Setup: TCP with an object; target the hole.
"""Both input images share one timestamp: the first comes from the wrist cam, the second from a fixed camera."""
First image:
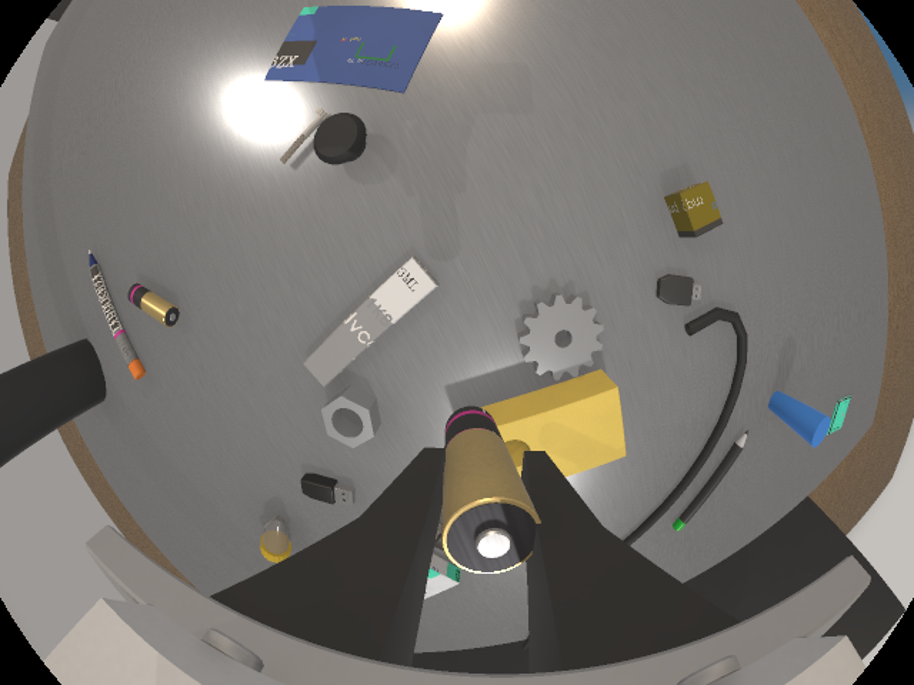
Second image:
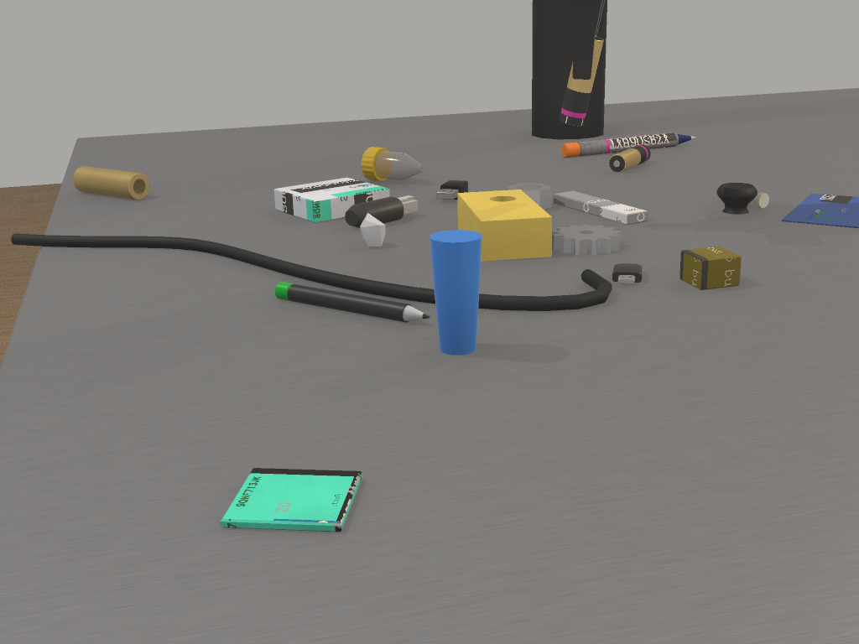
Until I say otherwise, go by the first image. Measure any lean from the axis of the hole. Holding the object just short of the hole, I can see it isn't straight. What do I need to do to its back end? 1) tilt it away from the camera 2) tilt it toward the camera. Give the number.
1

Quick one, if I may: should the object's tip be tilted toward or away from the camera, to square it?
Toward

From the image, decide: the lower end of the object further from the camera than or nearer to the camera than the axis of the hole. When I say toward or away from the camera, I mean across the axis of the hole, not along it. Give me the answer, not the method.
nearer

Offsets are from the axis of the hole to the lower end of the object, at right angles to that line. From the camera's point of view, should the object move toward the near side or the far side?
Toward the far side.

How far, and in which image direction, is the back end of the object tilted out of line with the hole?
6.1° to the right

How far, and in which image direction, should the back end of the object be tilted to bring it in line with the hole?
6.1° to the left
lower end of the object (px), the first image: [470, 430]
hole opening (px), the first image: [513, 454]
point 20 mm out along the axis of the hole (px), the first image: [518, 482]
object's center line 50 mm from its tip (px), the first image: [492, 540]
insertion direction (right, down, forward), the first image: [0.06, -0.27, 0.96]
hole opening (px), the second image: [502, 198]
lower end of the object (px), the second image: [571, 122]
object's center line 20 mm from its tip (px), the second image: [579, 89]
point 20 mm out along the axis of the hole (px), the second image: [502, 164]
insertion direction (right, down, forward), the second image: [0.03, 0.95, 0.32]
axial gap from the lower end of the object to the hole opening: 41.7 mm
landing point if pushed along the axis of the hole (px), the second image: [570, 192]
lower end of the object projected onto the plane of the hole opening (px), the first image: [472, 375]

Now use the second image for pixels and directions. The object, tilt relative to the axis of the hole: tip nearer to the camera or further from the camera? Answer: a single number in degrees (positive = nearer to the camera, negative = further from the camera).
-5.8

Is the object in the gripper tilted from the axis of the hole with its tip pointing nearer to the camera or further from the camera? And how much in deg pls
further, 5.8°
